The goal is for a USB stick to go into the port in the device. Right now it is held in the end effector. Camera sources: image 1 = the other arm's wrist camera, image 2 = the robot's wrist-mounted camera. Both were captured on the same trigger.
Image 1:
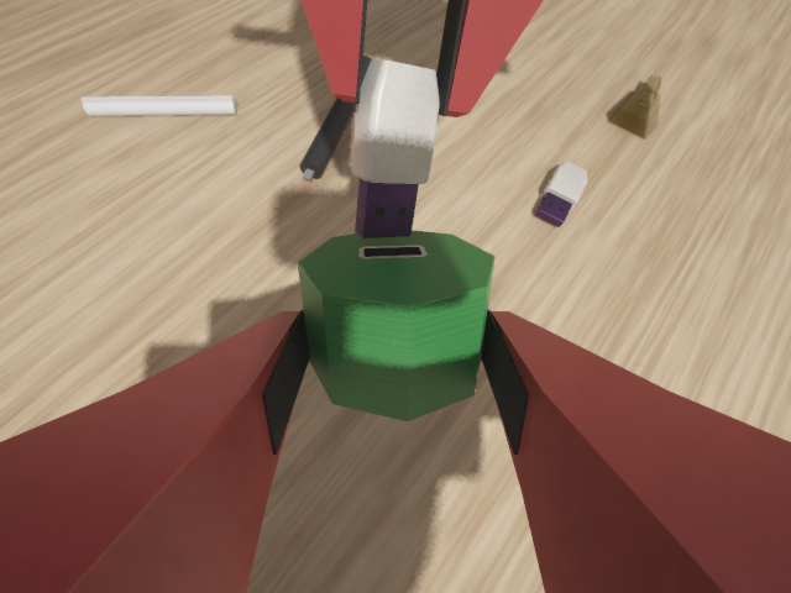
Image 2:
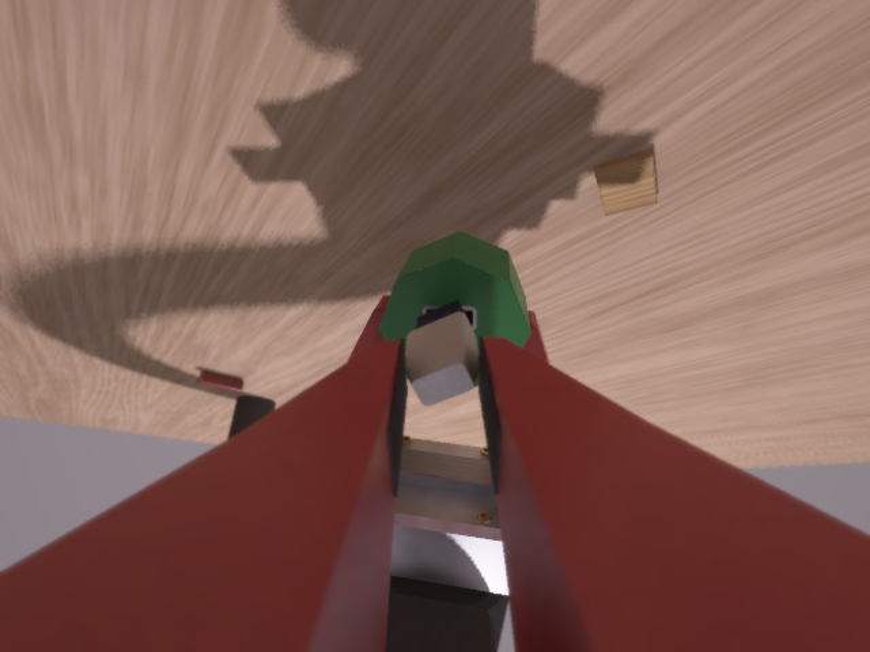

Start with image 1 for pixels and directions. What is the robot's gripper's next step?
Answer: Swing the USB stick's rear end 7 deg left, pivoting on its leading end. Twist it 23 deg clockwise, as seen from its rear end. Move the USB stick 2.0 mm right and 2.3 mm to the near side. Then guide it straight in.
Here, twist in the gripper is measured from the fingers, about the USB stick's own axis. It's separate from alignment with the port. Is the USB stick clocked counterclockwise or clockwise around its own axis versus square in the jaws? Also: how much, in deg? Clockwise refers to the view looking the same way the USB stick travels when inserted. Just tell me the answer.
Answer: Counterclockwise, 23 deg
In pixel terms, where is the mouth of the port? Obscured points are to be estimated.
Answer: (392, 251)
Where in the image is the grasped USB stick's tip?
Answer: (383, 234)
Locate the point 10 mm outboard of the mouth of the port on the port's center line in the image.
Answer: (392, 206)
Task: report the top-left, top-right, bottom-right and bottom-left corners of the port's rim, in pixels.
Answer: (363, 248), (419, 246), (422, 255), (364, 257)
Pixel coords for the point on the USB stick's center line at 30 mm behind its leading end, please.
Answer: (401, 80)
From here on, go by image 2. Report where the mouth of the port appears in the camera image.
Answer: (449, 318)
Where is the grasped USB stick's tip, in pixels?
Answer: (441, 315)
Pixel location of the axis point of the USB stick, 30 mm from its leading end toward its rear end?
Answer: (442, 378)
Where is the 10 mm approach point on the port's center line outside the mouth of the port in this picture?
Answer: (445, 335)
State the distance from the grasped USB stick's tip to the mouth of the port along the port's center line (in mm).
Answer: 3.3 mm
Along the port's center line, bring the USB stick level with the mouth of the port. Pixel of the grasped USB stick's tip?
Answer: (442, 309)
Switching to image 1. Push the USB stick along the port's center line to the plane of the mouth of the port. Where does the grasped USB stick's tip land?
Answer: (383, 248)
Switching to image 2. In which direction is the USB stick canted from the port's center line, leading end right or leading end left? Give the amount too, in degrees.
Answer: Left, 7 deg
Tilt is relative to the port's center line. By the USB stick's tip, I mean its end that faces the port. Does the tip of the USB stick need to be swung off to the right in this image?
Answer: Yes.
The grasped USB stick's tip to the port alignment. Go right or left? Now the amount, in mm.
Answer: Right, 2.4 mm
